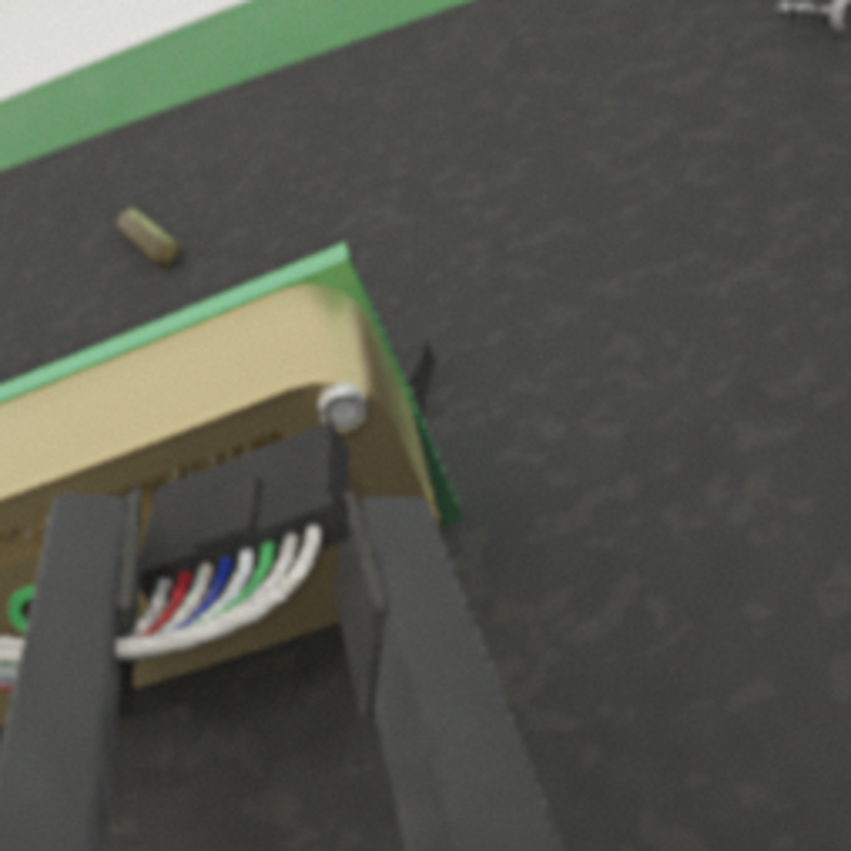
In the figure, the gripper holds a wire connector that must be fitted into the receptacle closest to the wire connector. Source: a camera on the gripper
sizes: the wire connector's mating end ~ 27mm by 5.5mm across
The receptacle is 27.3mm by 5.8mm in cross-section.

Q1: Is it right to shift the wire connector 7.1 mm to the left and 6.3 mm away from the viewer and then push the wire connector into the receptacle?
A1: No. Swing the wire connector's back end 5° to the right and 5° toward the viewer, pivoting on its leading end. Roll it 4° clockwise, as seen from its back end. Then make that move, and guide it straight in.

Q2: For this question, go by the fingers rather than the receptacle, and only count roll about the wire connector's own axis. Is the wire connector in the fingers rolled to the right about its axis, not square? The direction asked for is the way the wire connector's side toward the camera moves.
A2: no

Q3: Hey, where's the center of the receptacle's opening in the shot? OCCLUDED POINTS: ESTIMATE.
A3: [200, 479]

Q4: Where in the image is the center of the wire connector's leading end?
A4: [251, 469]

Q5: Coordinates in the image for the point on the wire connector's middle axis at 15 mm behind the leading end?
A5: [240, 540]

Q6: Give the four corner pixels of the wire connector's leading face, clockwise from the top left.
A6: [157, 487], [331, 418], [349, 449], [177, 514]

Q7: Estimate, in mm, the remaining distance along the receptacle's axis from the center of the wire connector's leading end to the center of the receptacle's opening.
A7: 6.9 mm

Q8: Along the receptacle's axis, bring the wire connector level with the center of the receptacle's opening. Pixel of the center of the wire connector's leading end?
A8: [251, 443]
